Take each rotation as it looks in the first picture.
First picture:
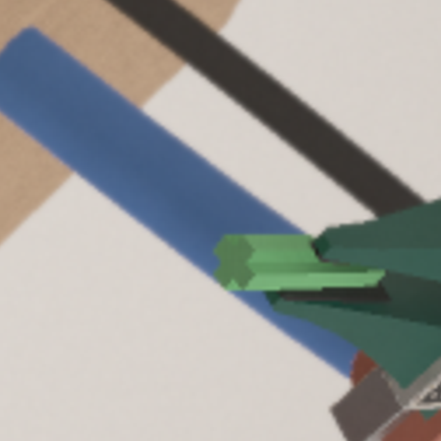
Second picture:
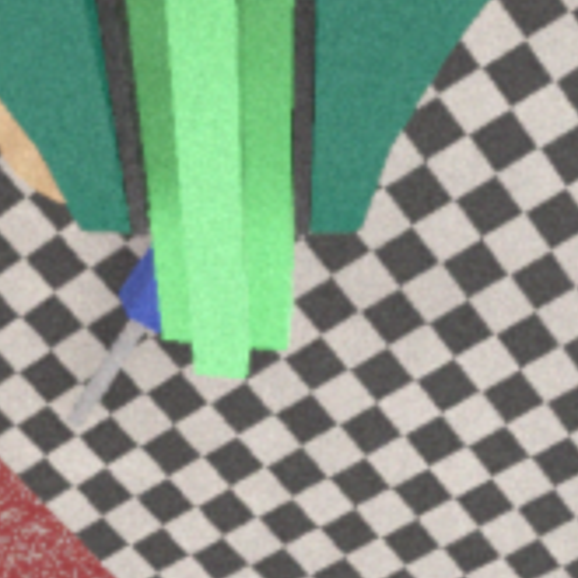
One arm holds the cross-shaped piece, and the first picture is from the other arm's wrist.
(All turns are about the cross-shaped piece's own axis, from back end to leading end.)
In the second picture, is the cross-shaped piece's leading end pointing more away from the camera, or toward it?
away
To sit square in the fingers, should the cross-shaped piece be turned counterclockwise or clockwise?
clockwise
